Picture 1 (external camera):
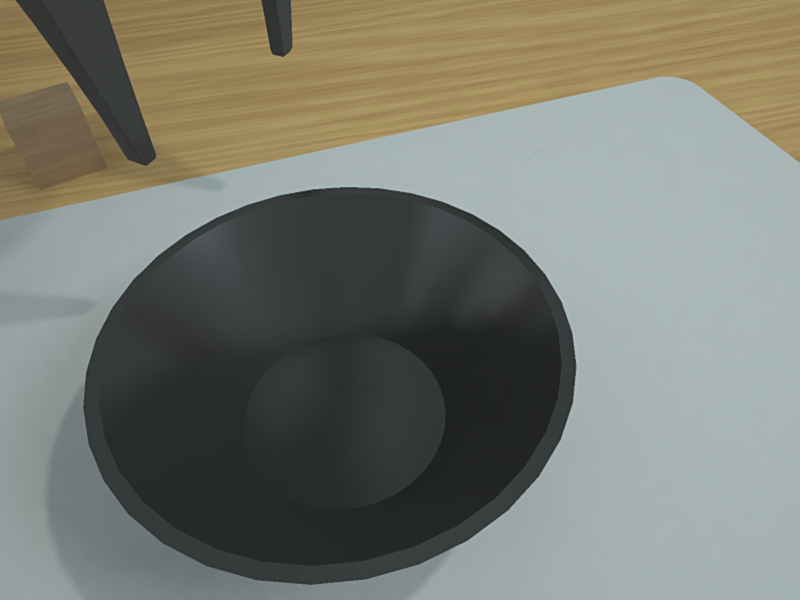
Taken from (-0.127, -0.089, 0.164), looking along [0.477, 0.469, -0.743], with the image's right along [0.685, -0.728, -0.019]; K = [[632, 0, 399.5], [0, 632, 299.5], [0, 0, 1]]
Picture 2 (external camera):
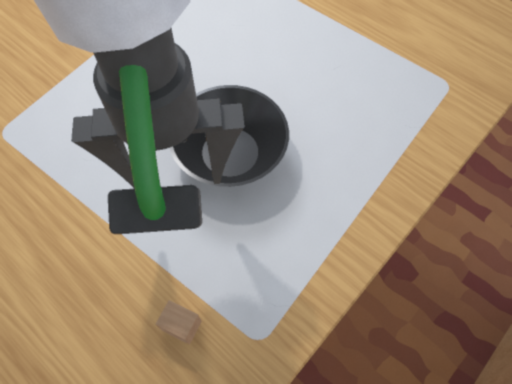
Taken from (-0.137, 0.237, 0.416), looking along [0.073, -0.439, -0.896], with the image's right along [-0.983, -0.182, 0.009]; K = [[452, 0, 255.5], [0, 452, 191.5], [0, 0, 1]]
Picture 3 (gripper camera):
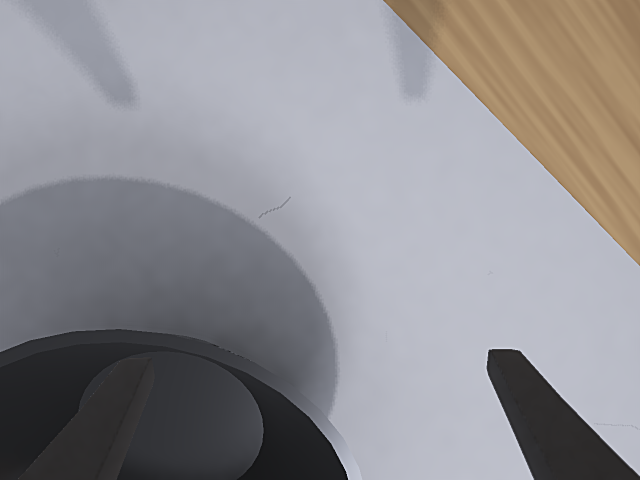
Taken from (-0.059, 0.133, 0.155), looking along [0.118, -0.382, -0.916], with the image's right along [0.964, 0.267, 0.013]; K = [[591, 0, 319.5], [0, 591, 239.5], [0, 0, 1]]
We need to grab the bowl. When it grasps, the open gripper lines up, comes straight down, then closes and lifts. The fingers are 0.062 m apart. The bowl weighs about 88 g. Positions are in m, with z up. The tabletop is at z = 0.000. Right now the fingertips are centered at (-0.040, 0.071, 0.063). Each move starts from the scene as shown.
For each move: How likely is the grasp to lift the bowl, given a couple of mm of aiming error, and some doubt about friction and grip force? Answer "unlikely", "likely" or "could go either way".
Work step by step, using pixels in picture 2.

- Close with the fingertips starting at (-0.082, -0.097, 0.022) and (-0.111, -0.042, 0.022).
Open fingertips: (259, 77) and (276, 121)
Their height above the table: 0.022 m
Way in: a finger hits the bowl at (280, 113).
Answer: unlikely

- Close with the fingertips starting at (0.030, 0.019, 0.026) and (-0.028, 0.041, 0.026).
Open fingertips: (129, 146) and (180, 174)
Their height above the table: 0.026 m
Way in: a finger hits the bowl at (182, 167).
Answer: unlikely
